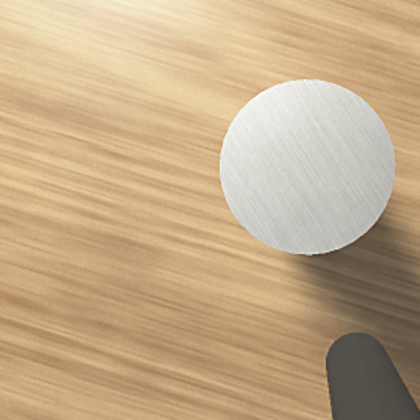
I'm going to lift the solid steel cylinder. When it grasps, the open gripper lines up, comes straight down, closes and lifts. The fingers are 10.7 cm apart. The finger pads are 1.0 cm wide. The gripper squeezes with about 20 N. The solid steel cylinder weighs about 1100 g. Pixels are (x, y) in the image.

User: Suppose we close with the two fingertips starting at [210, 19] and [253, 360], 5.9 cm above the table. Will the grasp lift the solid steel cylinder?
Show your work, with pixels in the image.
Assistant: Way in: clear.
The fingers overlap it by 3.4 cm from their tips.
They meet a corner or a slope.
That's too steep for friction to hold.
Answer: No
